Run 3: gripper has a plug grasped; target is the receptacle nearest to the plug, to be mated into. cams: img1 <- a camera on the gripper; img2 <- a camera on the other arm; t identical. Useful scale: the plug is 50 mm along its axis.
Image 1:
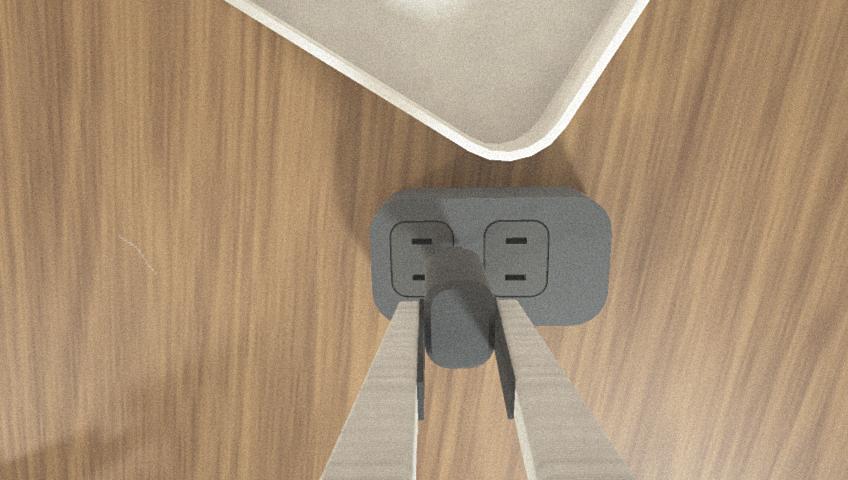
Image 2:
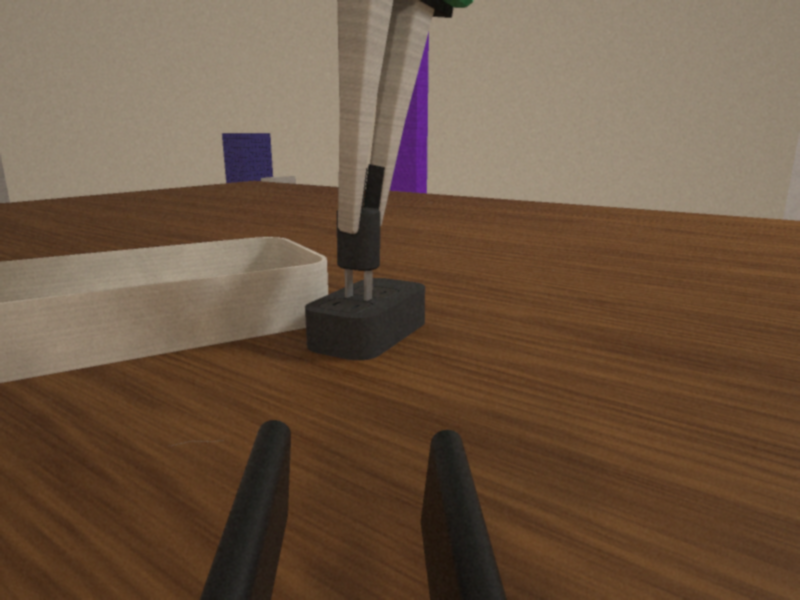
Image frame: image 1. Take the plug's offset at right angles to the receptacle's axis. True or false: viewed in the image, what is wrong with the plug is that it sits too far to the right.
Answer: True
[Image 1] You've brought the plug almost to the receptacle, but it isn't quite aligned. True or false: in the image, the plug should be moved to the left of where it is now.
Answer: True
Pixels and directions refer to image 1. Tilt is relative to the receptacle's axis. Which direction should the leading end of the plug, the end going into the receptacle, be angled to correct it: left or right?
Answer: right
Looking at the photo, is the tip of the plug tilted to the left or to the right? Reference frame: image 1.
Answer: To the left.
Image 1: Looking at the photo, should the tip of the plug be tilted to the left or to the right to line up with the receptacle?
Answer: To the right.
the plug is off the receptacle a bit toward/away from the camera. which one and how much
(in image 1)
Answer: away, 0.7 mm
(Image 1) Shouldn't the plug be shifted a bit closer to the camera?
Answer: Yes
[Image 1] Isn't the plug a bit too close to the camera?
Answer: No
